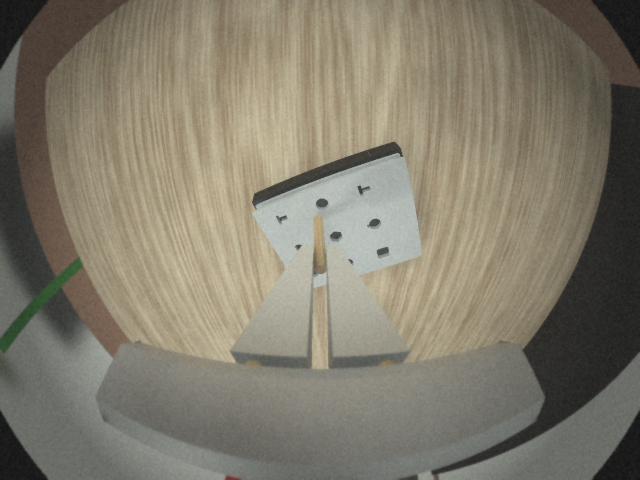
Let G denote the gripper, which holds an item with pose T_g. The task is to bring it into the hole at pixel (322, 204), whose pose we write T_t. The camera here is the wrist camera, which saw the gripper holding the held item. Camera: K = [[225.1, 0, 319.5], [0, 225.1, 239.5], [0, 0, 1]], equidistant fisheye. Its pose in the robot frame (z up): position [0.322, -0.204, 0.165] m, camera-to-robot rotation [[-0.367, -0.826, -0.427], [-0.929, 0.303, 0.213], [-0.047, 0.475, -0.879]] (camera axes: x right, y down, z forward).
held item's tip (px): (317, 219)
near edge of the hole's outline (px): (322, 198)
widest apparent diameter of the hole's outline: 13 px
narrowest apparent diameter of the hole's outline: 11 px
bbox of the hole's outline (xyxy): [315, 198, 328, 209]
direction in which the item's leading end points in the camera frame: [-0.04, -0.64, 0.77]
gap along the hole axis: 3.3 mm
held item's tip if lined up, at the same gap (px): (322, 206)
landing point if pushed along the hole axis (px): (317, 217)
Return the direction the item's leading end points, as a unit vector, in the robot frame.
[0.21, 0.01, -0.98]
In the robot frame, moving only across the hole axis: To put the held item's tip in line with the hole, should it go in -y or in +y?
-y
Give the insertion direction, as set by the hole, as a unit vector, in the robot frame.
[0.13, 0.00, -0.99]
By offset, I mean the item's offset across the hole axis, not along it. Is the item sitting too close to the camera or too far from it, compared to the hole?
Too far
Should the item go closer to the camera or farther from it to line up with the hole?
Closer
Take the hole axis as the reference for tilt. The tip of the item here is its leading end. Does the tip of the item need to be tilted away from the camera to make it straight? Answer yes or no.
yes
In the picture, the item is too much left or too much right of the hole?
Too much left
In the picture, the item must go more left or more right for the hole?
More right
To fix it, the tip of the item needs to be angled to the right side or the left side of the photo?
It needs to be angled to the right side.
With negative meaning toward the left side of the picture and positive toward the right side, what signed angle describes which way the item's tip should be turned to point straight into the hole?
+2°
